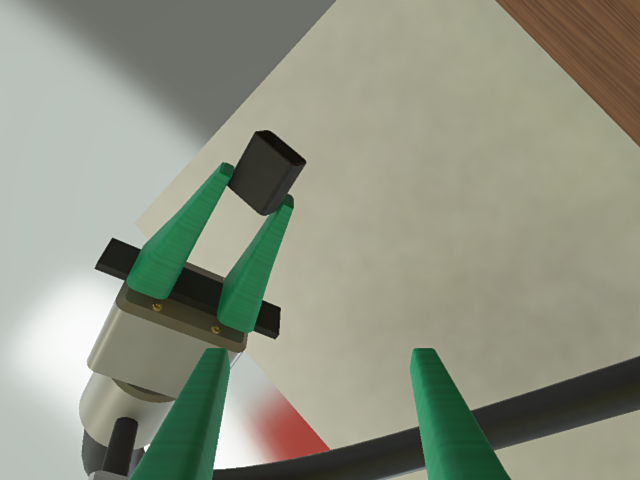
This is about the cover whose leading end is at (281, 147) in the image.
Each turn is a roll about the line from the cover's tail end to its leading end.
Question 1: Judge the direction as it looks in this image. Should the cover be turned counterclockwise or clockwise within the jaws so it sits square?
Counterclockwise

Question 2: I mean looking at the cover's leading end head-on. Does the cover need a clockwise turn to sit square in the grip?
No

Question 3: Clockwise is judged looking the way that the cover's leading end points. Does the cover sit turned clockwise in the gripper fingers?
No

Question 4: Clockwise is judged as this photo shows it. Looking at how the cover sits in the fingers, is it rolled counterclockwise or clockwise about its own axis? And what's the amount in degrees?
Clockwise, 31°
